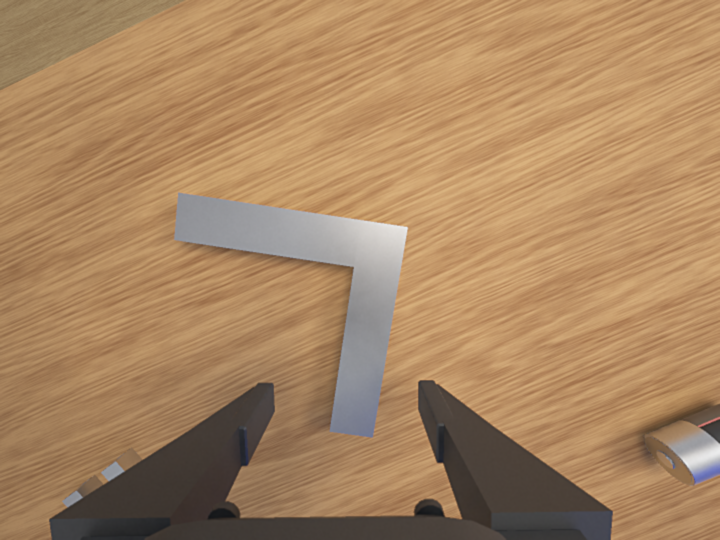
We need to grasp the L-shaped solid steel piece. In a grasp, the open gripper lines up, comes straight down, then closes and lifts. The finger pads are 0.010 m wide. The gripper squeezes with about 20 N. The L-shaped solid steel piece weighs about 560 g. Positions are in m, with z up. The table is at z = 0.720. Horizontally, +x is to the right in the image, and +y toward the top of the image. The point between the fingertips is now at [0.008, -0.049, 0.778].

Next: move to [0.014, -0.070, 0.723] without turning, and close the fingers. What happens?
It swings in the fingers, since they grip too far from its center of mass.

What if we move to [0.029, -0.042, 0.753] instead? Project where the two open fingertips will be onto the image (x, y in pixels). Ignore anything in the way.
[333, 354] and [449, 352]

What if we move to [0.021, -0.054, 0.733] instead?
[323, 359] and [423, 358]

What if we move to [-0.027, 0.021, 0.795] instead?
[139, 211] and [320, 209]

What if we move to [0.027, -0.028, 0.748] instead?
[330, 322] and [444, 320]

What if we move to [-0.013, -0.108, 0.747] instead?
[255, 470] and [362, 468]

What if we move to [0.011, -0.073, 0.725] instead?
[309, 384] and [403, 383]

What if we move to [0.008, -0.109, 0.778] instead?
[279, 535] and [414, 533]

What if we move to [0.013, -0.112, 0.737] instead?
[309, 462] and [408, 460]
